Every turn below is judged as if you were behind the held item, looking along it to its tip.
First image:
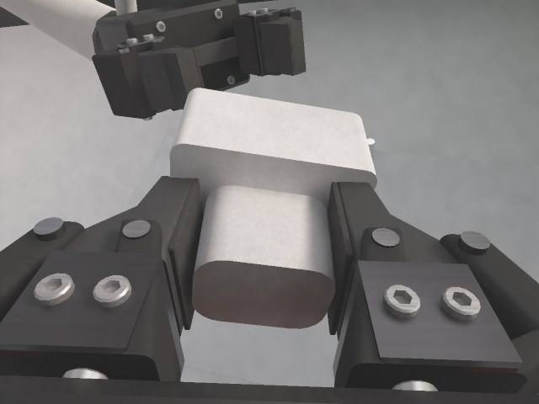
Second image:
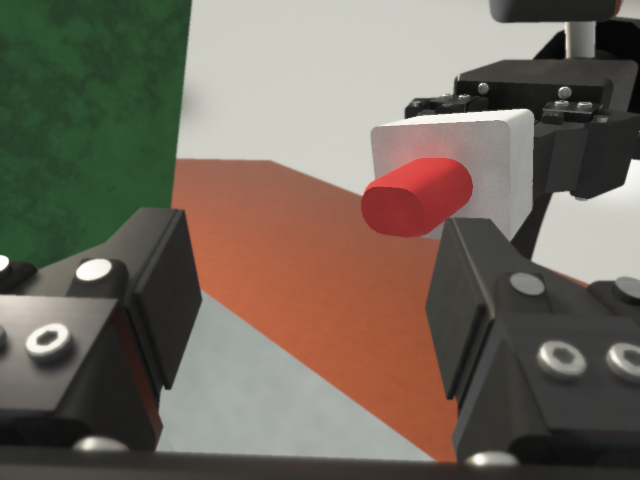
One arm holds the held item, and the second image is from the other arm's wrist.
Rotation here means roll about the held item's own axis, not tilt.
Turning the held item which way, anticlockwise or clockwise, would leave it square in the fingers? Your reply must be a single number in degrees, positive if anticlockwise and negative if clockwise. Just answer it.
8
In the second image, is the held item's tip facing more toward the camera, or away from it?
toward
